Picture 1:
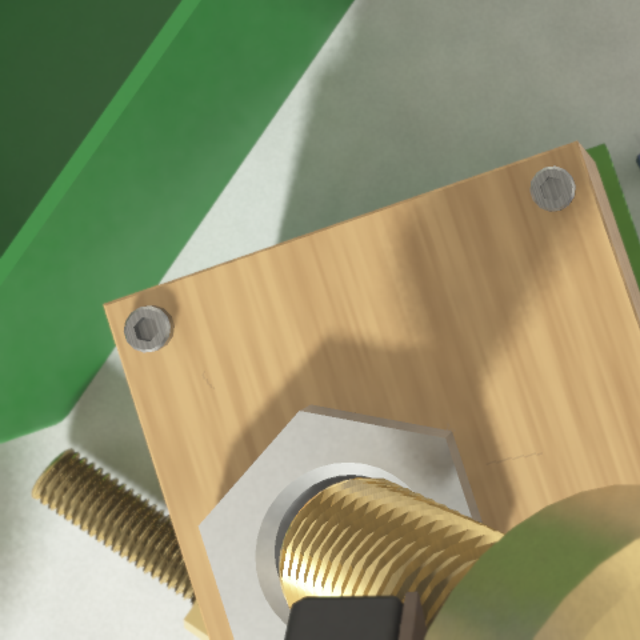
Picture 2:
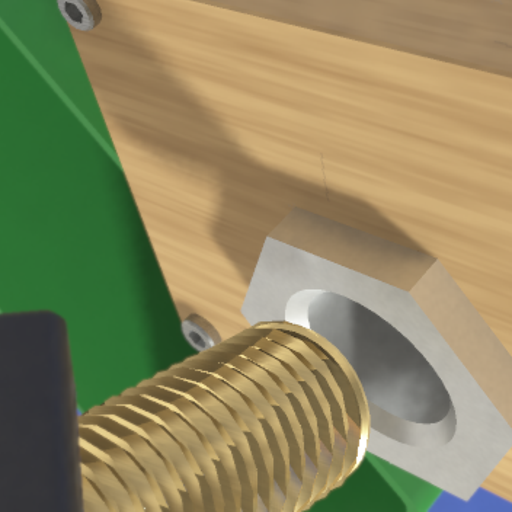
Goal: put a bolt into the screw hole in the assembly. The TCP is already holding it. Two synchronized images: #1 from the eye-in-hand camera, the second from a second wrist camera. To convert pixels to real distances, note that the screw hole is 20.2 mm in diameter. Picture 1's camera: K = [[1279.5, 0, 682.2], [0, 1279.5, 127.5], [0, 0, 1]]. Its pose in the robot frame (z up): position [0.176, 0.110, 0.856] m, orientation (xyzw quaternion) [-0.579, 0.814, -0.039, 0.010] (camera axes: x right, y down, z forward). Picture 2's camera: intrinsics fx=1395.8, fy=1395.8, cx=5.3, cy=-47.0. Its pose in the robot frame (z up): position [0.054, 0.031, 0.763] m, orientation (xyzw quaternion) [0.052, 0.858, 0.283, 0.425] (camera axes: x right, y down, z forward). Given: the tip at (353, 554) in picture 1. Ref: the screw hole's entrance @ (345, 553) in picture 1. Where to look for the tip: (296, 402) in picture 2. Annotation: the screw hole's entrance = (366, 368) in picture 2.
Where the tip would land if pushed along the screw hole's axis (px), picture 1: (372, 534)
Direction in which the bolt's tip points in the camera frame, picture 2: [0.66, -0.07, 0.75]
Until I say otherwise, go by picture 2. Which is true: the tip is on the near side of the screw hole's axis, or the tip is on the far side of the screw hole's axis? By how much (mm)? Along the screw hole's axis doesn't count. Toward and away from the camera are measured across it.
Near side, 2.6 mm
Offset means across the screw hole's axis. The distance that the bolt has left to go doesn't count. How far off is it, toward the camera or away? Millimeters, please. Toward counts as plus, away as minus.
+2.6 mm
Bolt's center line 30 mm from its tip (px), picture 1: (444, 611)
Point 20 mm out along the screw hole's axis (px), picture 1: (306, 596)
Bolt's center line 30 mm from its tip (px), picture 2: (146, 494)
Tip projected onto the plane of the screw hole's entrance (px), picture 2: (350, 340)
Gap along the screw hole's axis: 10.8 mm
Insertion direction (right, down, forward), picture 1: [-0.03, 0.08, 1.00]
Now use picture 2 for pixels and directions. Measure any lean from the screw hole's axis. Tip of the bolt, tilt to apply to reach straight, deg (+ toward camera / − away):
30°
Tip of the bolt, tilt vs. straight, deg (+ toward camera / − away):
-30°
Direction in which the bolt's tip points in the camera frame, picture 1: [-0.54, 0.08, 0.84]
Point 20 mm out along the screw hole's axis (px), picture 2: (266, 486)
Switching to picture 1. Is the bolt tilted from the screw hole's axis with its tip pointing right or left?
Left
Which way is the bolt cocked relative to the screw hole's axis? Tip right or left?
Left
